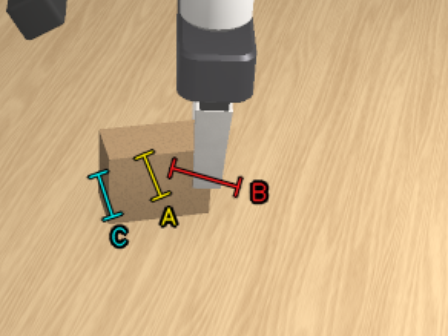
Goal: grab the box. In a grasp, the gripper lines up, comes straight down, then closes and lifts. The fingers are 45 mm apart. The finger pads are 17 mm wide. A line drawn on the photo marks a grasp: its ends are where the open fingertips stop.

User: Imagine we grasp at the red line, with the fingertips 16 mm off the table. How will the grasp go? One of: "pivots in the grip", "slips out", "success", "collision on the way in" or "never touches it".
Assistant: collision on the way in
